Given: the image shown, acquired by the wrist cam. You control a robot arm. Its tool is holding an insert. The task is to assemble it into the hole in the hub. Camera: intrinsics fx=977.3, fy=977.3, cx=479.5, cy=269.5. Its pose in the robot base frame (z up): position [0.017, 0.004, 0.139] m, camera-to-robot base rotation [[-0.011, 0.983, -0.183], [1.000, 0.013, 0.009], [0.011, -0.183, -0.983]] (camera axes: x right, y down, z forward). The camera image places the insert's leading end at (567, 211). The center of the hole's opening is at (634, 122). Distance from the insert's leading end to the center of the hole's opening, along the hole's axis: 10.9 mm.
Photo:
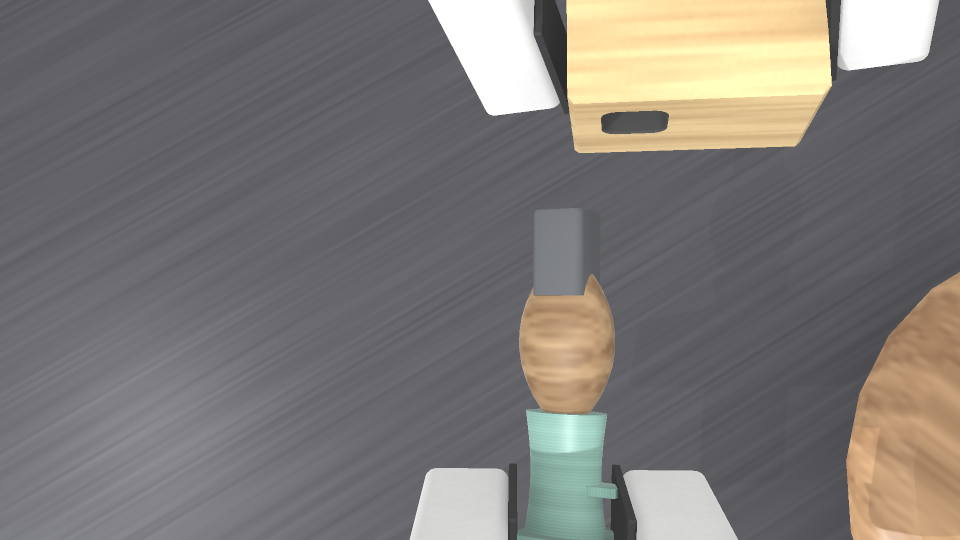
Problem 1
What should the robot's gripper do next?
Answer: Swing the insert's back end 9° closer to the camera, pivoting on its tip. Turn it 23° clockwise, as seen from its back end. Shift the insert 8.3 mm right and 0.6 mm closer to the camera. Then push it straight in.

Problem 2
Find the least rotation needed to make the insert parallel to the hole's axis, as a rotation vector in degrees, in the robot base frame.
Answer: [0, -9, 0]

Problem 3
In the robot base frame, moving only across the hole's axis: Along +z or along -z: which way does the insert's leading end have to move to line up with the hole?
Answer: +z

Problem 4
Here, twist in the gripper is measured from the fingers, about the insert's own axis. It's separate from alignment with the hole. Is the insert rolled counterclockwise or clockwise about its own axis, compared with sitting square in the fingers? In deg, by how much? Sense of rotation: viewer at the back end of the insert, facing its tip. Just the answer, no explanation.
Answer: 29° counterclockwise

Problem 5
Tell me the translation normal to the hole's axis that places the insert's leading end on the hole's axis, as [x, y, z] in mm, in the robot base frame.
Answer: [0.0, 8.2, 1.7]

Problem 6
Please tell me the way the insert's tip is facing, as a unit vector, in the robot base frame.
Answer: [-0.99, 0.00, 0.14]

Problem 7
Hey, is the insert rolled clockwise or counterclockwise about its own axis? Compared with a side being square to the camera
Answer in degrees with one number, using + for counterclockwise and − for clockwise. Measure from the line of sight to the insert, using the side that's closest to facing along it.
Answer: 26

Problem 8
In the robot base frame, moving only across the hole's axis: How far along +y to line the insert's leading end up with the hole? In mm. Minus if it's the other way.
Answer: 8.2
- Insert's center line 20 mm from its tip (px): (566, 375)
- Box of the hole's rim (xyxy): [602, 110, 667, 134]
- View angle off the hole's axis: 71°
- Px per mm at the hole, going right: 8.2
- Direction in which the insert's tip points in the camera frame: [0.01, -1.00, 0.04]
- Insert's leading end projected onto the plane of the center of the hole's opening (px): (566, 126)
